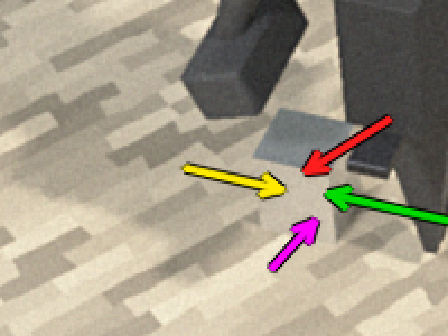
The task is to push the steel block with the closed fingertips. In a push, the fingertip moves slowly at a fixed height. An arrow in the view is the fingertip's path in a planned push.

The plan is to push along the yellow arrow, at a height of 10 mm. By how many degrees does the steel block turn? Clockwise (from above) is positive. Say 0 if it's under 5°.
0
